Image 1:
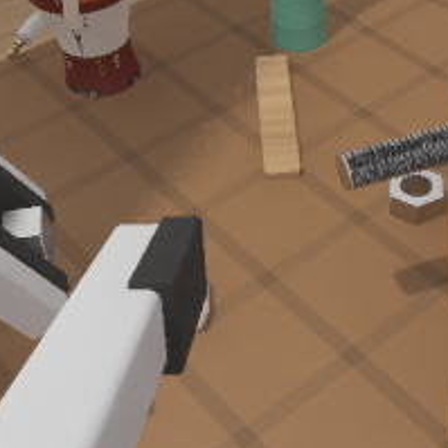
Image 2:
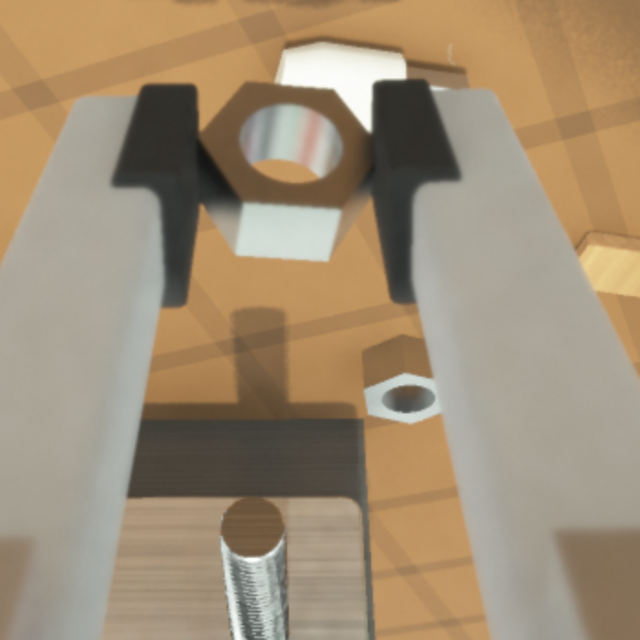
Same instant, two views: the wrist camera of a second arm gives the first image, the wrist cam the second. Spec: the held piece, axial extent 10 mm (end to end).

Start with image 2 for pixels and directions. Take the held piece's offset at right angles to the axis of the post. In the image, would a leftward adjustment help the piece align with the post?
Yes
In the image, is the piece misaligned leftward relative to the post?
No
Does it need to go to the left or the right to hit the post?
left
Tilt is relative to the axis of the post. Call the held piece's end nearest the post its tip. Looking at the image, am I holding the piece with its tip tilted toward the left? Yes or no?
Yes
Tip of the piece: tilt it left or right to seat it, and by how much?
Right by 8°
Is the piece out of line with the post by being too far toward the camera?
No
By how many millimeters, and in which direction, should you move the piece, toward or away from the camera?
3.4 mm toward the camera
